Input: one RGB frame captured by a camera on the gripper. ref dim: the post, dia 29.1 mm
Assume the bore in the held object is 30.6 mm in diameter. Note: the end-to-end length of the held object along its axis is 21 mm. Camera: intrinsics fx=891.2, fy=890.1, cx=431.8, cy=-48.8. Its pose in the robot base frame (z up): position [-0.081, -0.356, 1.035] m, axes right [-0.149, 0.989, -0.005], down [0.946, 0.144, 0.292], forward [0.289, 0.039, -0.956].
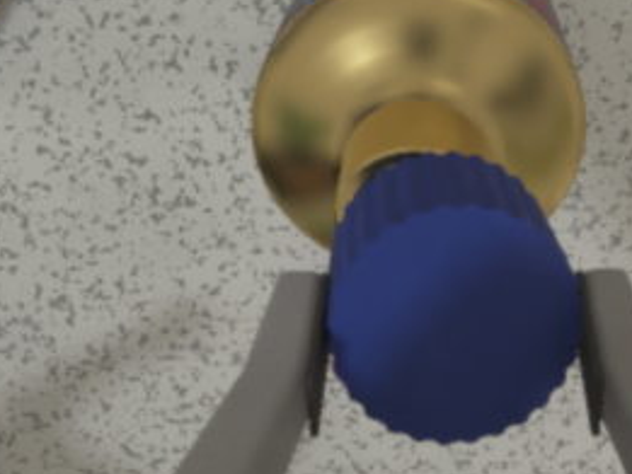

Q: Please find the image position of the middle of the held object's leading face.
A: (441,257)
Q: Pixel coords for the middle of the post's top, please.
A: (414,220)
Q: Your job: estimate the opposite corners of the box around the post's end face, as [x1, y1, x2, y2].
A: [336, 151, 492, 286]
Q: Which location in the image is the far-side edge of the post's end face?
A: (413,286)
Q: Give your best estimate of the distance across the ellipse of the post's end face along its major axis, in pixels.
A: 155 px
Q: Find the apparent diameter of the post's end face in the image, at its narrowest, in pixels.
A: 134 px
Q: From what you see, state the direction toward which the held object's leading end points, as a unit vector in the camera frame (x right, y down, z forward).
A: [-0.10, -0.14, 0.99]
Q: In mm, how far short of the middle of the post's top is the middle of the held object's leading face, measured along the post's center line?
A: 15.0 mm
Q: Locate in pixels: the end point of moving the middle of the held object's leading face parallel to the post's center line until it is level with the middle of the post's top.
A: (441,204)
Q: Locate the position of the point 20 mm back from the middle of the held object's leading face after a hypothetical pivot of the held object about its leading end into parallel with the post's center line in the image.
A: (442,345)
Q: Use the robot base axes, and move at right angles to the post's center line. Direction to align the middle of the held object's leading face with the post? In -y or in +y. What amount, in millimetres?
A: -y, 4.2 mm
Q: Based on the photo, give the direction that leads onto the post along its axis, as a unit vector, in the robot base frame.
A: [0.00, 0.00, -1.00]
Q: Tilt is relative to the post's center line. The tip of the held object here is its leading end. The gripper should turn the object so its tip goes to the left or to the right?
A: So the tip goes to the right.
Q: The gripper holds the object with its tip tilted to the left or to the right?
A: The tip is tilted to the left.
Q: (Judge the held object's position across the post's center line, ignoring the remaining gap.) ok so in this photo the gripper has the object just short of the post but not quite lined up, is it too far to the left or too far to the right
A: too far to the right
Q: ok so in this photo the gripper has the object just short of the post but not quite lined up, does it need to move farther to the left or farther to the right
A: farther to the left
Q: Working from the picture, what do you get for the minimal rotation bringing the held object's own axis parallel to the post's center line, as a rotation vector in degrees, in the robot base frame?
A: [4, 10, 0]
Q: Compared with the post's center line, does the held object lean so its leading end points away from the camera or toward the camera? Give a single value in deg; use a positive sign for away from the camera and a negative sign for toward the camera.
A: 9
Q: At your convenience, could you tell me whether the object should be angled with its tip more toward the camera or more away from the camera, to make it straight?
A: Toward
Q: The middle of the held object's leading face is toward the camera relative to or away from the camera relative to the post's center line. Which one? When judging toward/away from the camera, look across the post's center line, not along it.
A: Toward
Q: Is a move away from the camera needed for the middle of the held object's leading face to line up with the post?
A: Yes
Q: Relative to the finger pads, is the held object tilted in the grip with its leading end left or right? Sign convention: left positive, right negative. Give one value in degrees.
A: 7
